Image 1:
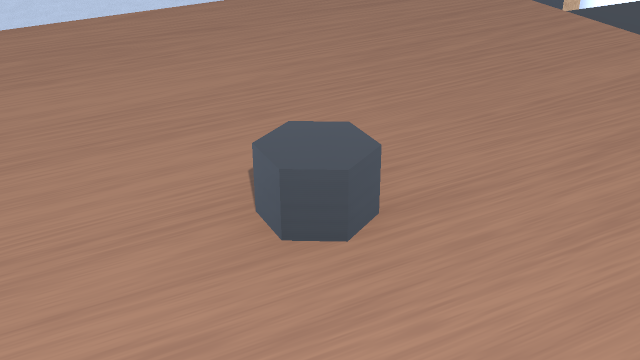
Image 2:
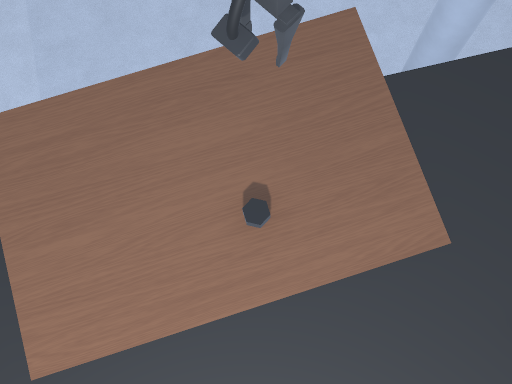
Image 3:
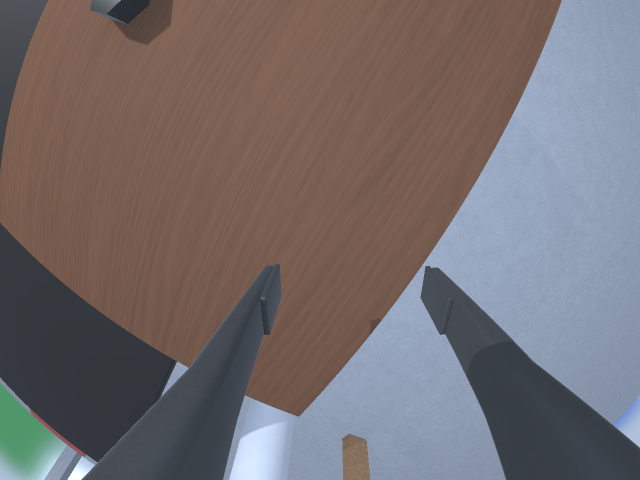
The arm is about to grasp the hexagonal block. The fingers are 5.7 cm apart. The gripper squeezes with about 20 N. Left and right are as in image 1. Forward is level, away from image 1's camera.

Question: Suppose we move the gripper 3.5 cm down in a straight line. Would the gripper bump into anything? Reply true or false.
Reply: false
